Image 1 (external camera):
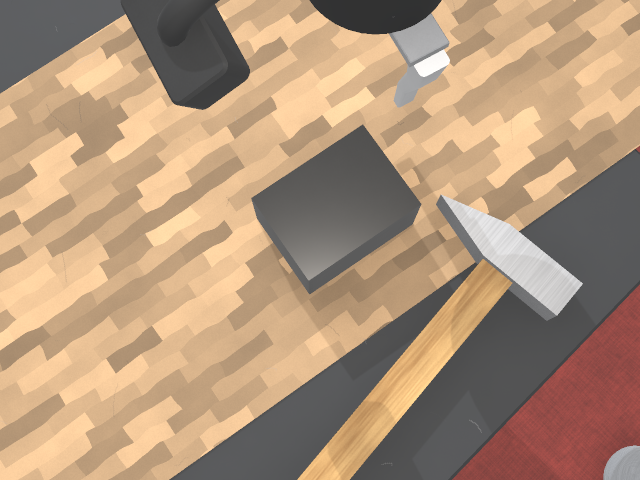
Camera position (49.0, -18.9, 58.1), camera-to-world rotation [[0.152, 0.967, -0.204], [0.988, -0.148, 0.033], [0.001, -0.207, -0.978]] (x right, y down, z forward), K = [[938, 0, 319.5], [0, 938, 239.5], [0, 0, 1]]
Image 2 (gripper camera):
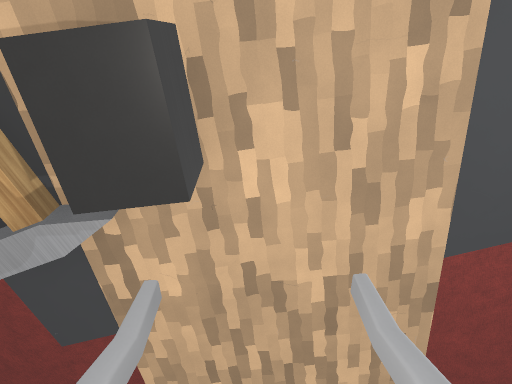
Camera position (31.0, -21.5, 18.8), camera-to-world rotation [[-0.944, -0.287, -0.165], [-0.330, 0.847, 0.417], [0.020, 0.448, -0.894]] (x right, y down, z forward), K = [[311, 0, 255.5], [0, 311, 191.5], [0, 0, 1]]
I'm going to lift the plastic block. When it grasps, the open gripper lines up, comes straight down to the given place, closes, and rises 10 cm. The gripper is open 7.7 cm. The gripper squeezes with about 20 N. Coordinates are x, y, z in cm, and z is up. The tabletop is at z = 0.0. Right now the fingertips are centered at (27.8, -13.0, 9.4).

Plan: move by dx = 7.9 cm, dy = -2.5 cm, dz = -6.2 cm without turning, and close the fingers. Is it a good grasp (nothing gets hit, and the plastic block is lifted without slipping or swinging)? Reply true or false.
true

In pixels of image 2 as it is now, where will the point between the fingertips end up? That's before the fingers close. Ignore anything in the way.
(122, 124)

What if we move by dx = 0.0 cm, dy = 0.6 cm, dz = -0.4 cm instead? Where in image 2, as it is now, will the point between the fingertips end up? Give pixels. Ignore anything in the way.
(251, 289)

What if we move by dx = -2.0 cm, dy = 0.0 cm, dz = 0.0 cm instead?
(301, 298)
